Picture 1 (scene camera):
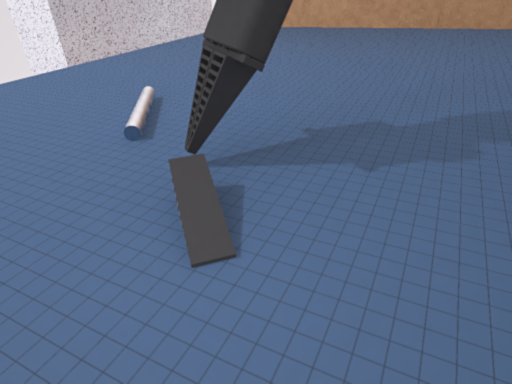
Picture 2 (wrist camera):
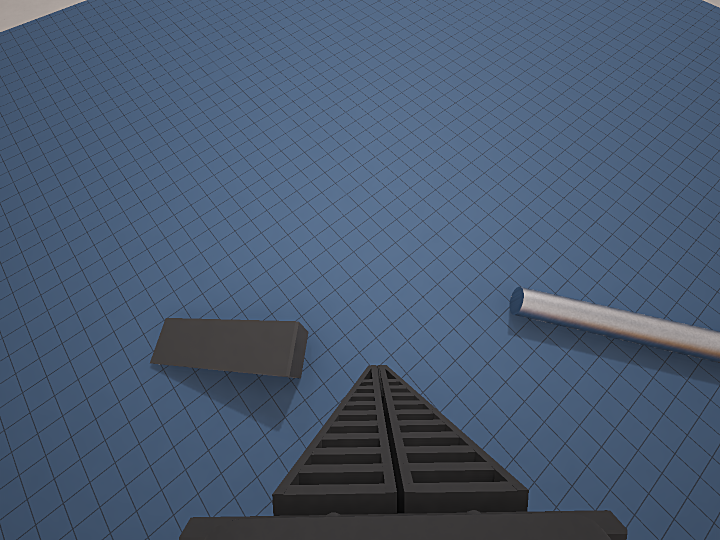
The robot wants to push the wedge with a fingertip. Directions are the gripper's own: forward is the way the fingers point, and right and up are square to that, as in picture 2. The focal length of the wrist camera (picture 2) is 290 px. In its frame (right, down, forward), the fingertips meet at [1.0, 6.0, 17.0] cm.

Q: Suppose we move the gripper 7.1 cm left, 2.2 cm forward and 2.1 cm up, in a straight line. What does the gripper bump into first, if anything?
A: The wedge
